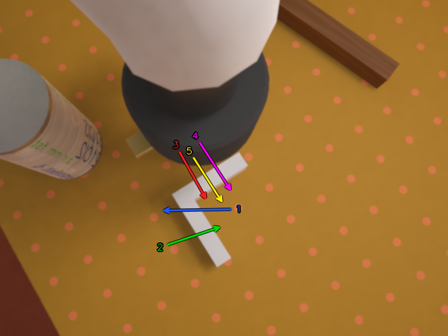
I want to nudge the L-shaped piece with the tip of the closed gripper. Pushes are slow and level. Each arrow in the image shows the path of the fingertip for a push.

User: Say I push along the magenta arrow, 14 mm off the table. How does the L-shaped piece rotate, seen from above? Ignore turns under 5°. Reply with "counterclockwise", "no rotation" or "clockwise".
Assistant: clockwise
